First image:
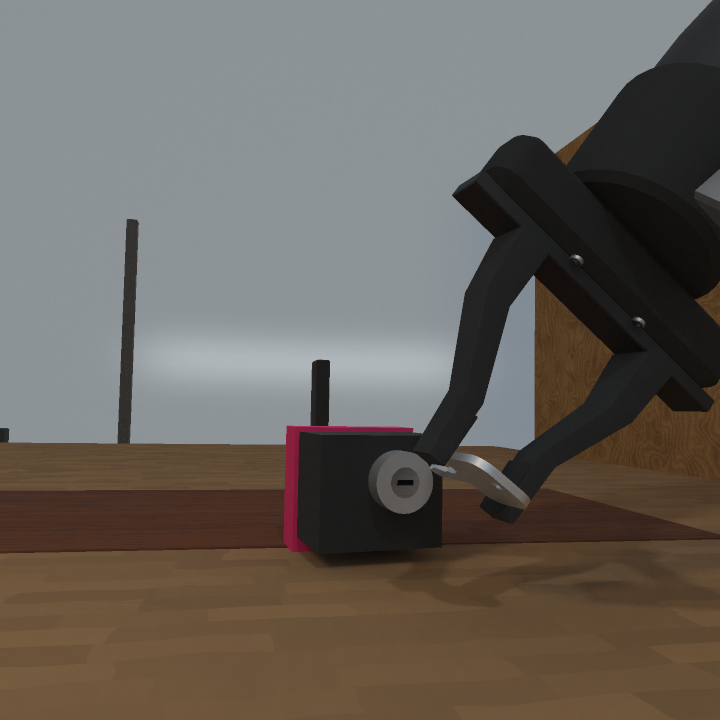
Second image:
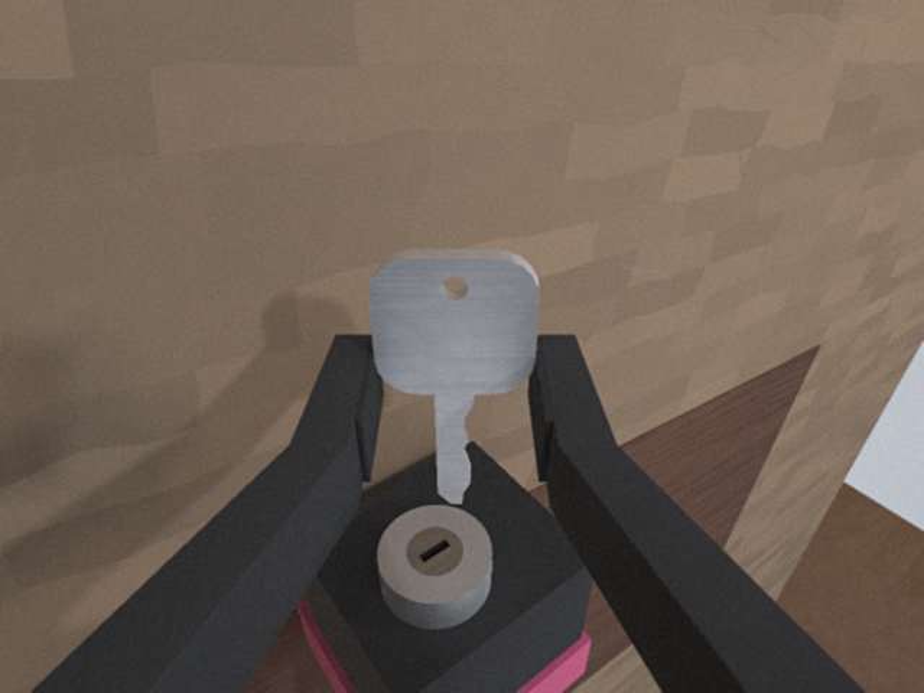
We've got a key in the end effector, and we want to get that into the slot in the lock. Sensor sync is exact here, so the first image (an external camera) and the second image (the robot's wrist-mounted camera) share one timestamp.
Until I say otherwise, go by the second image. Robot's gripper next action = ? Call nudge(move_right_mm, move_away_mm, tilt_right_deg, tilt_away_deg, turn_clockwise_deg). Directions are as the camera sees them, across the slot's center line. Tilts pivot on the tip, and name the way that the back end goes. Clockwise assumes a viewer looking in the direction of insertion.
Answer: nudge(-4.8, 7.1, 0, 0, -37)
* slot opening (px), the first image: [405, 482]
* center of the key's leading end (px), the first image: [432, 468]
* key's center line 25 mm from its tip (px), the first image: [463, 474]
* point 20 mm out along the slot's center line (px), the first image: [425, 488]
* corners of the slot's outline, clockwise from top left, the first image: [397, 480], [413, 479], [413, 485], [397, 485]
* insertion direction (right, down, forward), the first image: [-0.33, 0.05, 0.94]
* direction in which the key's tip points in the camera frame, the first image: [-0.33, 0.05, 0.94]
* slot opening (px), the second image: [434, 550]
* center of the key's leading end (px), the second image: [456, 499]
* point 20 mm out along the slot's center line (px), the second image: [432, 491]
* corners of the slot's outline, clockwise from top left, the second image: [418, 555], [445, 539], [450, 545], [424, 562]
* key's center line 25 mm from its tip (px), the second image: [455, 403]
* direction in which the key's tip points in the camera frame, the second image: [0.00, 0.81, 0.59]
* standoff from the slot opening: 26 mm
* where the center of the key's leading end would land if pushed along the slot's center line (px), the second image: [457, 577]
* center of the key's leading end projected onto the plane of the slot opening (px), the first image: [405, 462]
